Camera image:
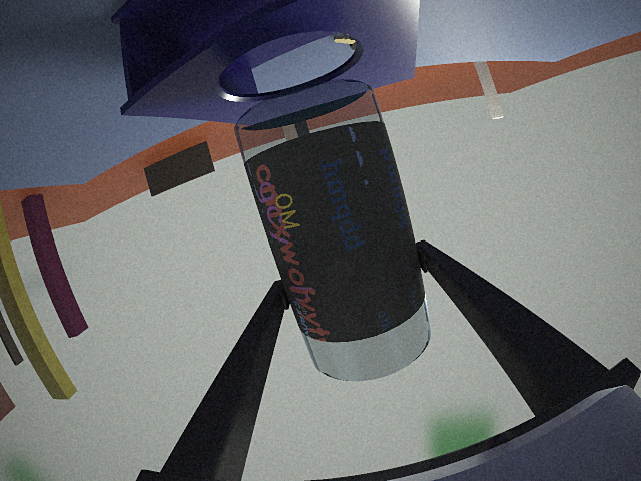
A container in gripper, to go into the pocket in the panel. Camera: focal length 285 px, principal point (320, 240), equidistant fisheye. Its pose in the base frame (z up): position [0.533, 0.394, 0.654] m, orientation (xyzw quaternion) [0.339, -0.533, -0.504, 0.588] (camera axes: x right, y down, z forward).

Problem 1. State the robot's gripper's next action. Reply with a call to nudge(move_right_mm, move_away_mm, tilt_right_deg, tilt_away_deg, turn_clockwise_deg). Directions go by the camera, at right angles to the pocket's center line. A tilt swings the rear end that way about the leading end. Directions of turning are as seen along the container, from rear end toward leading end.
nudge(-0.4, 0.0, 0, 0, 0)

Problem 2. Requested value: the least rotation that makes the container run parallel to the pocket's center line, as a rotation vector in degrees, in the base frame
[0, 0, 0]

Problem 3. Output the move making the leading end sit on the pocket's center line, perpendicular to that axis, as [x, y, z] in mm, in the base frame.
[0.1, 0.4, 0.0]

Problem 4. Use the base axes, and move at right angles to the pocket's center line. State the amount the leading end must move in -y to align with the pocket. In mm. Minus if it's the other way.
0
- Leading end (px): (302, 107)
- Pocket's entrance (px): (290, 71)
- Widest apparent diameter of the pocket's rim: 143 px
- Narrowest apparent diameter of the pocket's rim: 53 px
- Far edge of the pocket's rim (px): (297, 91)
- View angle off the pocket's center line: 67 deg
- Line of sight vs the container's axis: 75 deg
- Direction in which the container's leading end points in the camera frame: [-0.29, -0.94, -0.20]
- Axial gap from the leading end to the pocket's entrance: 19 mm
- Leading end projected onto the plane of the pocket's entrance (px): (291, 71)
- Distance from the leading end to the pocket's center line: 0 mm
